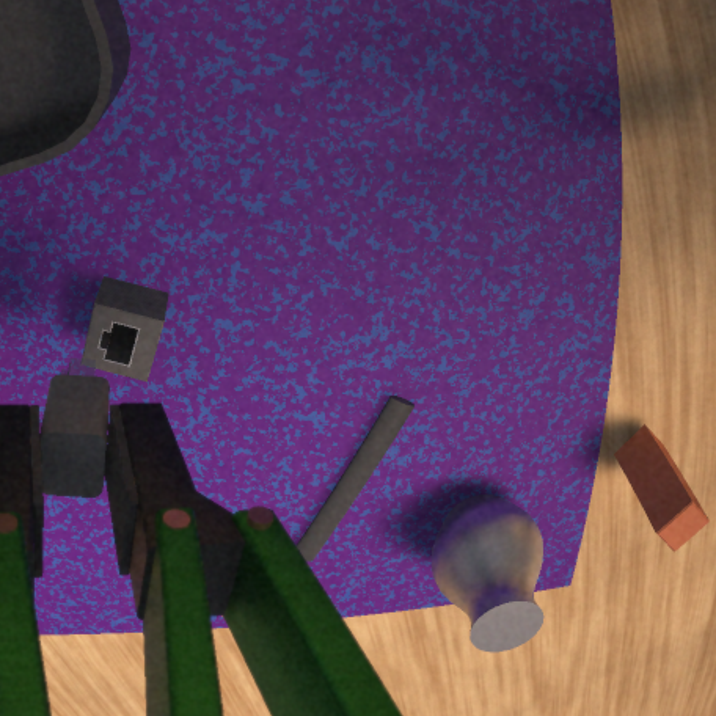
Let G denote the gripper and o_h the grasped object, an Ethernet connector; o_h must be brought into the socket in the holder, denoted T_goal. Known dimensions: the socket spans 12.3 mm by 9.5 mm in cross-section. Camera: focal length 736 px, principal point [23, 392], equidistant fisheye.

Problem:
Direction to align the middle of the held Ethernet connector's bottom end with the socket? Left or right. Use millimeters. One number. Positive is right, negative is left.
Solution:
8

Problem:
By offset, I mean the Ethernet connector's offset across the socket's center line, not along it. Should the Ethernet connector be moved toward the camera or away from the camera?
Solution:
toward the camera

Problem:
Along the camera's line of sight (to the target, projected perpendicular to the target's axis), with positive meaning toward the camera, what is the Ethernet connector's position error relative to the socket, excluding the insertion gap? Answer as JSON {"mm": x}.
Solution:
{"mm": -2}

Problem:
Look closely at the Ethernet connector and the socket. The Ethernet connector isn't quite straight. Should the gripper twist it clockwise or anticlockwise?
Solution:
clockwise

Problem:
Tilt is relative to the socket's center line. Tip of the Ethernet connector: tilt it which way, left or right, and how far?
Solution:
5.2° to the right

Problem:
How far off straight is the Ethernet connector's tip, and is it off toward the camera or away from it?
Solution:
8.9°, away from the camera

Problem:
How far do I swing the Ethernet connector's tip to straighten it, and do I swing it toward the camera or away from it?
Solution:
8.9°, toward the camera

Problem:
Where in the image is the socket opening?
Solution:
[121, 344]

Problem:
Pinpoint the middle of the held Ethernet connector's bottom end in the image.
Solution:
[82, 378]

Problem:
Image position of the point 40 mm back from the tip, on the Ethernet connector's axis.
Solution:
[72, 458]

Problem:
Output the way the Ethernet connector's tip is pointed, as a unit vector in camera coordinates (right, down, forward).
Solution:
[0.12, -0.44, 0.89]

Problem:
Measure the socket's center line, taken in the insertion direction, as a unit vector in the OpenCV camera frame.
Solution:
[0.24, -0.55, 0.80]

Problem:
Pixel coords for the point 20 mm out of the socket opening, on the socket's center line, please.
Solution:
[111, 382]

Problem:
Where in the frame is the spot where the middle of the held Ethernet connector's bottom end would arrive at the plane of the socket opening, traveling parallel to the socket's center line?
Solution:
[94, 342]

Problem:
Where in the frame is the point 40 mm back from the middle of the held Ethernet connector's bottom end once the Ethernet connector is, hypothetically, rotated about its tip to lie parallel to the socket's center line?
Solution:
[49, 476]

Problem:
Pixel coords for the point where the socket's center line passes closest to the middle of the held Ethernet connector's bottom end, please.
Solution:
[111, 381]
